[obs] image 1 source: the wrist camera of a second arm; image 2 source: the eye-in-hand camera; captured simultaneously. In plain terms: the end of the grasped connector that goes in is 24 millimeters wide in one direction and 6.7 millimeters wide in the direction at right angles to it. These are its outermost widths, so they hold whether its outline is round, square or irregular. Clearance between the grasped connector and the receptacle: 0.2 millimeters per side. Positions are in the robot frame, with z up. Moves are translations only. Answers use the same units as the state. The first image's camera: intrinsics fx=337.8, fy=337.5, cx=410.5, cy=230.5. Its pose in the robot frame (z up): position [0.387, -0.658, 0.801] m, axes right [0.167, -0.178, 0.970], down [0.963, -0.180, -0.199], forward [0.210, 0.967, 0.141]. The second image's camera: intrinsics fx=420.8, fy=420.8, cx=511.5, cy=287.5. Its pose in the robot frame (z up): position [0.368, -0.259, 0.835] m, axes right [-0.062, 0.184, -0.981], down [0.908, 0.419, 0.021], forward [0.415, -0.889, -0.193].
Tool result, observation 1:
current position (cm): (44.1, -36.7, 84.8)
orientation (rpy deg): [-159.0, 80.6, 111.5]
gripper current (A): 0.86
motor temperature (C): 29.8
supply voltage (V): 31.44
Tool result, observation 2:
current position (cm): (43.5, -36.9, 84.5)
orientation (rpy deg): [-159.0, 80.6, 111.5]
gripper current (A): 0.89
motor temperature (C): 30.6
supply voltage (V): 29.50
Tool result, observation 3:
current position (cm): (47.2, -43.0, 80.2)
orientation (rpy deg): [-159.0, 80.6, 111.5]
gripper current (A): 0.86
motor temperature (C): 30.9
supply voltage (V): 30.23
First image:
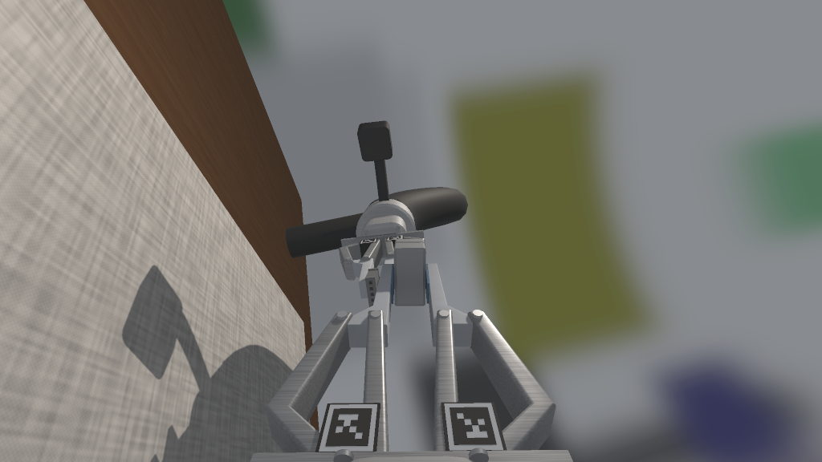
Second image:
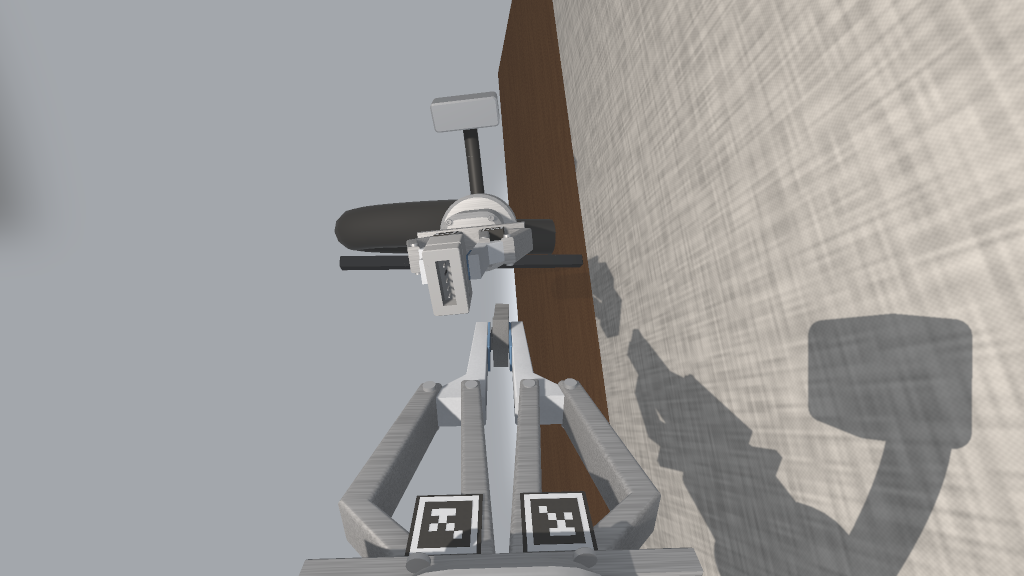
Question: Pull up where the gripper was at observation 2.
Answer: (43.5, -36.9, 84.5)
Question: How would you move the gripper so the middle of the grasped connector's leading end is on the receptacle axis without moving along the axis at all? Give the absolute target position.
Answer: (45.4, -43.5, 83.0)
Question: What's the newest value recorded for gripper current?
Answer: 0.86 A
